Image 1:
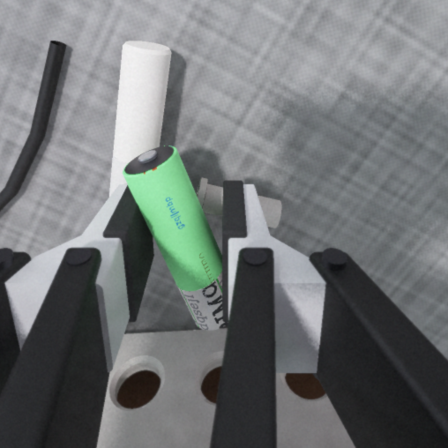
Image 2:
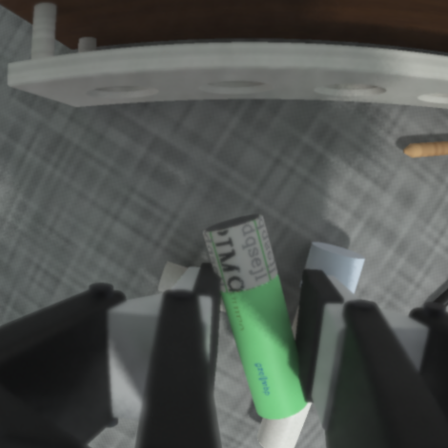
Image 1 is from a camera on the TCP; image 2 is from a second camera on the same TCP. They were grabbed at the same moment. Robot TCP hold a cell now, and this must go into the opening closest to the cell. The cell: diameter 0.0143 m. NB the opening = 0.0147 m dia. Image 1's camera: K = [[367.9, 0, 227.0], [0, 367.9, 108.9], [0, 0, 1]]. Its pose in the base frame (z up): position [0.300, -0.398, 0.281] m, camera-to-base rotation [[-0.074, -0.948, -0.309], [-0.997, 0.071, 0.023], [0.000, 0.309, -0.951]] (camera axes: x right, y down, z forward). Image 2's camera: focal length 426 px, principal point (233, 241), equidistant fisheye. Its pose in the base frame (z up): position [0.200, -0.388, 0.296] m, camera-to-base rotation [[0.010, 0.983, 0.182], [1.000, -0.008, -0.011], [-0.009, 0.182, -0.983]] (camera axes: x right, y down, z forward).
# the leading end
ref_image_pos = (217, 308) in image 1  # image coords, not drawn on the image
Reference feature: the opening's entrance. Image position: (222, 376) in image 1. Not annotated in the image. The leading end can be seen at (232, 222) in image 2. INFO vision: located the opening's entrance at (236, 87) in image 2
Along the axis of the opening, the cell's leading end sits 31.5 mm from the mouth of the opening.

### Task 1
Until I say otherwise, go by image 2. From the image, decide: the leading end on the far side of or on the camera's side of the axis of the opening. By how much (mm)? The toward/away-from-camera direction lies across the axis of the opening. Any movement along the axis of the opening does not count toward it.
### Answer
3 mm to the camera's side
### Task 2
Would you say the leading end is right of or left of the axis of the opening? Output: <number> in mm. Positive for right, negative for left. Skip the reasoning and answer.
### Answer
-1
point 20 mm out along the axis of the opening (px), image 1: (216, 329)
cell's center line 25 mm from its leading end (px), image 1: (185, 239)
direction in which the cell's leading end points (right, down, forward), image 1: [0.33, 0.90, 0.30]
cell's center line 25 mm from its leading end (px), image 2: (259, 320)
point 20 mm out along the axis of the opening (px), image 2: (237, 171)
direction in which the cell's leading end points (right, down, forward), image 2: [-0.27, -0.95, -0.17]
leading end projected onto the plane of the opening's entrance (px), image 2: (230, 85)
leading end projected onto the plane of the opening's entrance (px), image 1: (225, 387)
